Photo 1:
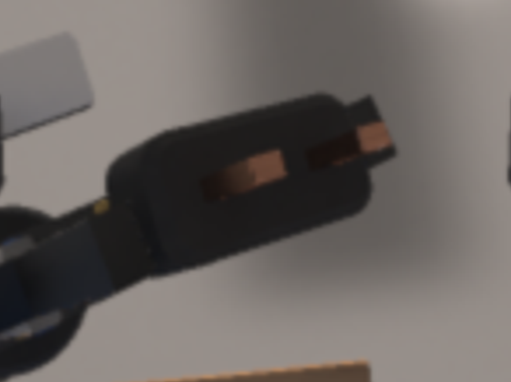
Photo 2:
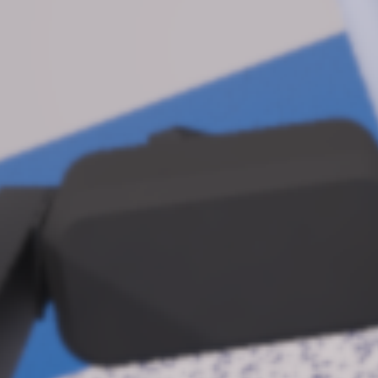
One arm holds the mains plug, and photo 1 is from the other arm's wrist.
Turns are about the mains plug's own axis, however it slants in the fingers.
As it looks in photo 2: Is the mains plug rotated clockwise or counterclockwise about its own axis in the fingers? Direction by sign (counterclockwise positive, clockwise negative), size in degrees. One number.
7.2

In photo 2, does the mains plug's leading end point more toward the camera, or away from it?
away

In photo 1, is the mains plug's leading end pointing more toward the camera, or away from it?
toward
